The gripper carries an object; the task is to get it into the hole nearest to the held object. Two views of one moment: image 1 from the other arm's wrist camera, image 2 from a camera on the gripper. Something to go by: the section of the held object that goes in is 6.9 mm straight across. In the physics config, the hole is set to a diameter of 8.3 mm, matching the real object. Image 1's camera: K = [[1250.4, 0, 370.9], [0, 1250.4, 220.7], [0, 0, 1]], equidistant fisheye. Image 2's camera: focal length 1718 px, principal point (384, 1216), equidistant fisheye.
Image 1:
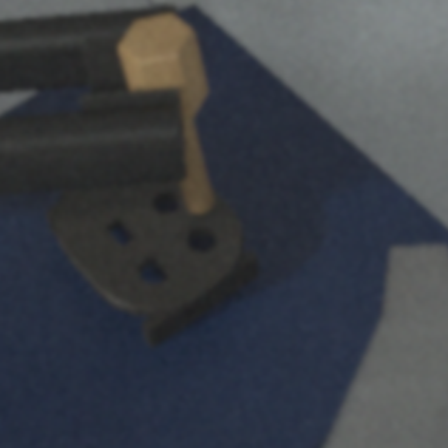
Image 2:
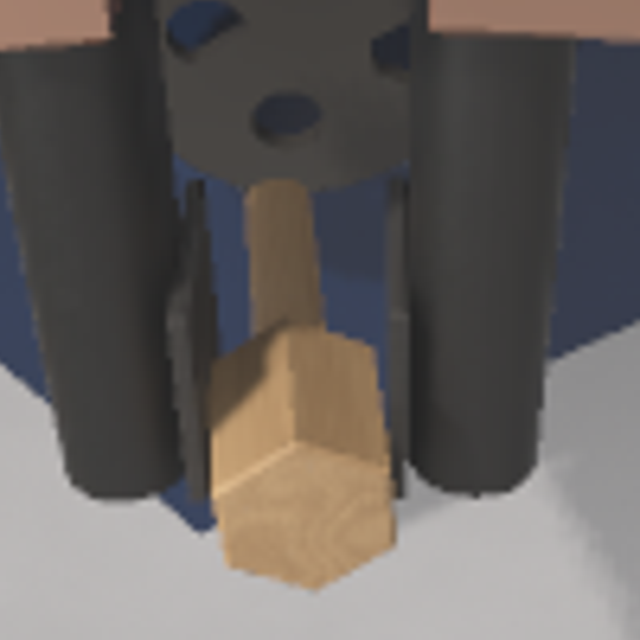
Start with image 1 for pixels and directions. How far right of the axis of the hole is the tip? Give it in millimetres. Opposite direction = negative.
0.8
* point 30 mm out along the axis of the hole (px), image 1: (191, 166)
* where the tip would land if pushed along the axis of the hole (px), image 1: (205, 241)
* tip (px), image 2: (278, 204)
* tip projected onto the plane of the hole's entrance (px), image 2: (281, 127)
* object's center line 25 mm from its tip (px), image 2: (289, 326)
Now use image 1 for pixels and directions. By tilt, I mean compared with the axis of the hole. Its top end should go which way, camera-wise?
Toward the camera.
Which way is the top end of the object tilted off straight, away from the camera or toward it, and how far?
Away from the camera, 4 degrees
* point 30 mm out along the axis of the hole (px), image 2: (282, 269)
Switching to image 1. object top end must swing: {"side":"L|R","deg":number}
{"side":"R","deg":5}
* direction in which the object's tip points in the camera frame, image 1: [0.08, 0.64, 0.76]
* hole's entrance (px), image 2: (287, 121)
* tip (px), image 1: (199, 202)
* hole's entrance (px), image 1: (202, 239)
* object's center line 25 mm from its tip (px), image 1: (181, 133)
